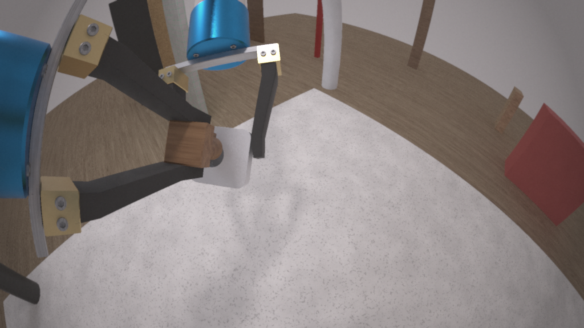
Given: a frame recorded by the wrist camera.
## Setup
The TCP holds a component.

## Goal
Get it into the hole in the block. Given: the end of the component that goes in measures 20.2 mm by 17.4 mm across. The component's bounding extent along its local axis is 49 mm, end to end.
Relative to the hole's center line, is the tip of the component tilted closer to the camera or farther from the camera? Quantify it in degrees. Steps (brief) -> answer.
If it were straight, the component would be seen about 22° from end-on
It's seen about 20° from end-on
Its back end leans 22 - 20 = 2° closer to the camera, so its tip points farther from the camera
So: farther, 2°
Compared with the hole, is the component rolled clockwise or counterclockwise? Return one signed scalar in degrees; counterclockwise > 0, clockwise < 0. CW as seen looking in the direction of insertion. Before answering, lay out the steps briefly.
Across its tip, its midline runs from [210, 161] to [213, 135]
Matched to the hole, that would run from [210, 161] to [213, 135]
So it's rolled about 0°
So: 0
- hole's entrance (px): [211, 154]
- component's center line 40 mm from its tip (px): [189, 144]
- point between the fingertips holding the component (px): [194, 145]
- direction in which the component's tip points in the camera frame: [-0.04, -0.01, 1.00]
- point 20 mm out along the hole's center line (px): [201, 153]
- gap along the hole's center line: 2.0 mm
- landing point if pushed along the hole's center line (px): [212, 148]
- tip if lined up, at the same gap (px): [211, 154]
